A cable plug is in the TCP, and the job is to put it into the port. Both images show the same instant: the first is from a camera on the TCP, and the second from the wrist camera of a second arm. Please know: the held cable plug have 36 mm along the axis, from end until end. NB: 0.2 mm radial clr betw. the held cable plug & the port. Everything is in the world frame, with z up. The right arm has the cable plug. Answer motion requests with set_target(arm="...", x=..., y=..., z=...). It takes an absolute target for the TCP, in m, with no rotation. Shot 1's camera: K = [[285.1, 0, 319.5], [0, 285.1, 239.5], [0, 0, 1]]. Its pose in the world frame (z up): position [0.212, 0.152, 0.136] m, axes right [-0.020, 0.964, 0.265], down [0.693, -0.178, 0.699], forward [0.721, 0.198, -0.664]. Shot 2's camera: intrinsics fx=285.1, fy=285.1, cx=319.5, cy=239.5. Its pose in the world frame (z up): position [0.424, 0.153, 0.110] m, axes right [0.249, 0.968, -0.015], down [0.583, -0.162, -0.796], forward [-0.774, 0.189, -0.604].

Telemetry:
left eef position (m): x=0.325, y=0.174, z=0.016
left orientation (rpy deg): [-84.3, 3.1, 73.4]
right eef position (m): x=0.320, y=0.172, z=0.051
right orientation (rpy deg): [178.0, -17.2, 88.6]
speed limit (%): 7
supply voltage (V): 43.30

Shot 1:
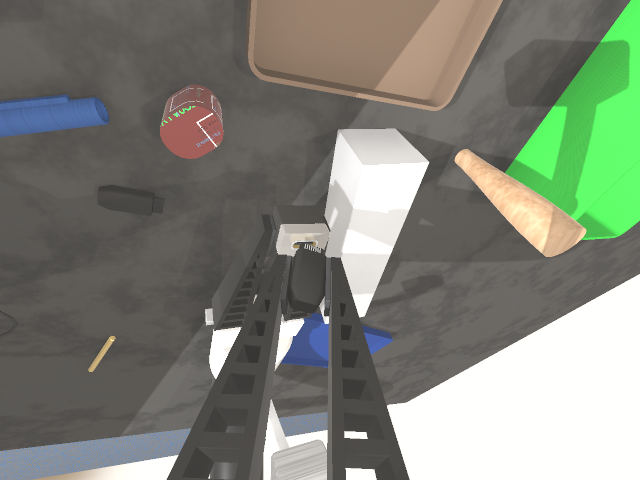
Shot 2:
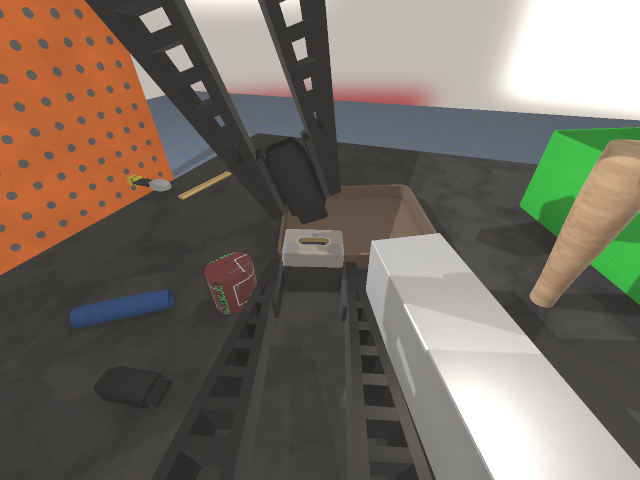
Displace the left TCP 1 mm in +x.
set_target(arm="left", x=0.326, y=0.174, z=0.016)
